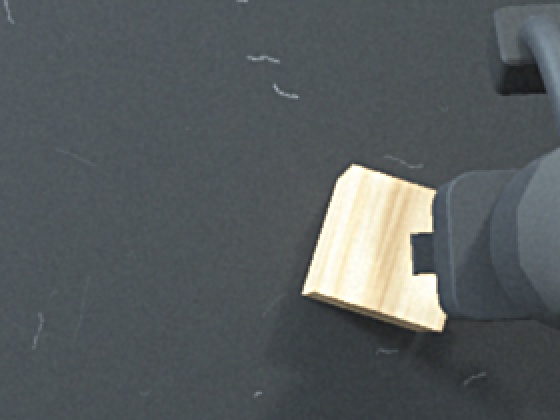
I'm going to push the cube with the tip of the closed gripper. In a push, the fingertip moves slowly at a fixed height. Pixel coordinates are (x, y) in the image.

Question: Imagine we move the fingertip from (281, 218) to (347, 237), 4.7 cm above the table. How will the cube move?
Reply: It slides along with almost no turn.
